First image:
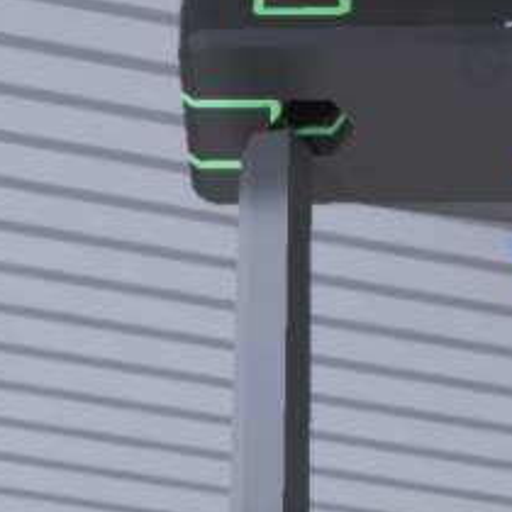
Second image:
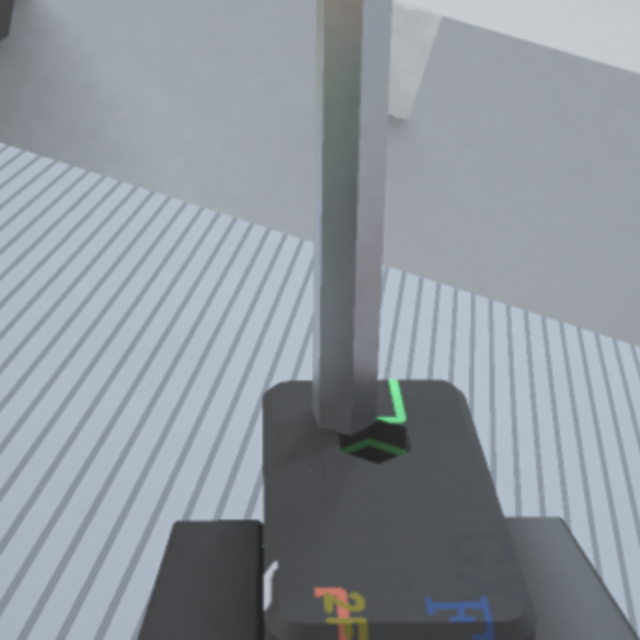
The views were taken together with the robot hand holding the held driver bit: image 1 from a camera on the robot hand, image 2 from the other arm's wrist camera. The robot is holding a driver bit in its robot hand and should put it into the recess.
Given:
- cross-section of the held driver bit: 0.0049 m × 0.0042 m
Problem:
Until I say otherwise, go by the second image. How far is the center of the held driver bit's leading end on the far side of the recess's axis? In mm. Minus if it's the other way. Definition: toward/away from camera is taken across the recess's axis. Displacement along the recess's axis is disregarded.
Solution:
2.2

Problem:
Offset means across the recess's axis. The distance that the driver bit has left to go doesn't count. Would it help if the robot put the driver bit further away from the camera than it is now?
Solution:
No

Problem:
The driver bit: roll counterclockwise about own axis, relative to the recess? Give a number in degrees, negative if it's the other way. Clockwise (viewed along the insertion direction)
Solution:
8

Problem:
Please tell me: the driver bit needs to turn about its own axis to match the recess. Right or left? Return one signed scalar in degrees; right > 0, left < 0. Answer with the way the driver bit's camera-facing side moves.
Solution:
-8

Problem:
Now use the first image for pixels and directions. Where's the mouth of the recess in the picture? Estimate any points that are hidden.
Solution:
(311, 128)

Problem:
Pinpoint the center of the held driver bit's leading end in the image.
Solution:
(276, 151)

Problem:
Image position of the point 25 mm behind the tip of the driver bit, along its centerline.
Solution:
(270, 451)

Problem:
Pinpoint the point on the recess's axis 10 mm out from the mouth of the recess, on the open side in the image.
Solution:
(310, 241)

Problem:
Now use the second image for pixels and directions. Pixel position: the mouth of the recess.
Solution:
(374, 439)

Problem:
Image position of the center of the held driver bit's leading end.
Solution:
(343, 418)

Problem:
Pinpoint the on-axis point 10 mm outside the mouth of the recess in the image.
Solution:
(378, 316)

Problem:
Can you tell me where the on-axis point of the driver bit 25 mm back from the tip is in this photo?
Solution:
(351, 90)

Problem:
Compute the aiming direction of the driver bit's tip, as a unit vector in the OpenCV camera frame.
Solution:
[0.01, 0.92, 0.39]

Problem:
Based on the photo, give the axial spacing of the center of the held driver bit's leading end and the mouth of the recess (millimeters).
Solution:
0.1 mm

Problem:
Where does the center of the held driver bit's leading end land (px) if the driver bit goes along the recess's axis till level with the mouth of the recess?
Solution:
(343, 419)

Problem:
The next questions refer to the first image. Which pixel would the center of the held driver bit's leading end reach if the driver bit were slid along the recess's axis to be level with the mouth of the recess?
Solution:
(276, 150)

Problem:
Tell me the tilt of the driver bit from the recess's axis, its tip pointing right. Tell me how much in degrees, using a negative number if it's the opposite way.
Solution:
0

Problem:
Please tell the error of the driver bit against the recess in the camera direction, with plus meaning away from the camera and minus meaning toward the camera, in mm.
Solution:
+2.0 mm
